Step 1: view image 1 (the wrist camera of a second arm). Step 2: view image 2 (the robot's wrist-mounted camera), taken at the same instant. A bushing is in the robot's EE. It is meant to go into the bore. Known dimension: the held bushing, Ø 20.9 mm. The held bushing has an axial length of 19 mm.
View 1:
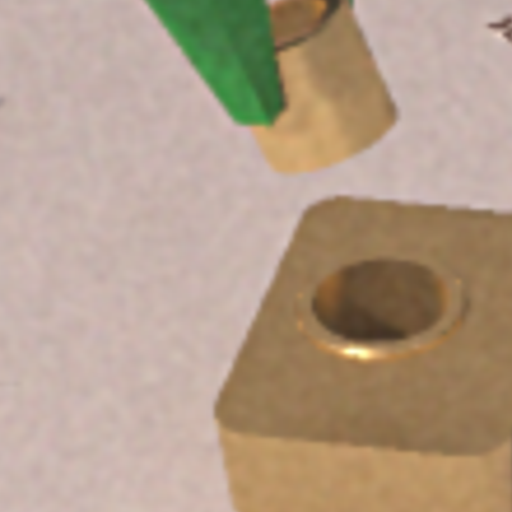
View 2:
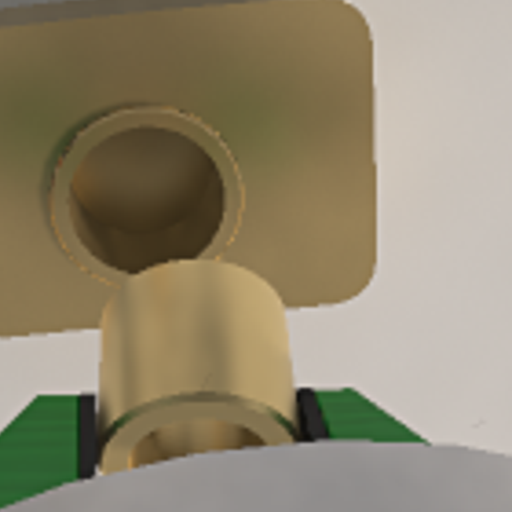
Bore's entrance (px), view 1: [381, 299]
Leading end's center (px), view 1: [332, 136]
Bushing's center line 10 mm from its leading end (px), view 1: [304, 77]
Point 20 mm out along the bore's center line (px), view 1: [370, 198]
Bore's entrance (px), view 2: [147, 202]
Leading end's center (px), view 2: [193, 327]
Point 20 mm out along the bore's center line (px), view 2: [156, 256]
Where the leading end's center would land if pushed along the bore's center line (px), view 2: [171, 225]
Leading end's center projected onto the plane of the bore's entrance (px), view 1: [354, 309]
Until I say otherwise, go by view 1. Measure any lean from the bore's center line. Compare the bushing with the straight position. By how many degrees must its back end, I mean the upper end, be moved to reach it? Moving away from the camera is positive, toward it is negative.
-11°
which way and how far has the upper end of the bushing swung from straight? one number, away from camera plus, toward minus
+11°
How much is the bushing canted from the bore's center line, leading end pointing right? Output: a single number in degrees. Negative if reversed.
17
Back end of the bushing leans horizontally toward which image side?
Left
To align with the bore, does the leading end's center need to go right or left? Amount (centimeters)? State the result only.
0.4 cm right
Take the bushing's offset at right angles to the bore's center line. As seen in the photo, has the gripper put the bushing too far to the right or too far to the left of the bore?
It has put it too far to the left.
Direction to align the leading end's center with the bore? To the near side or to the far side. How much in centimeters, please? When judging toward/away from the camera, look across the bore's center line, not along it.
0.2 cm to the far side
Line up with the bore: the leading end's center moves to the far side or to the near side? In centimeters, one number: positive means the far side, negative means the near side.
0.2
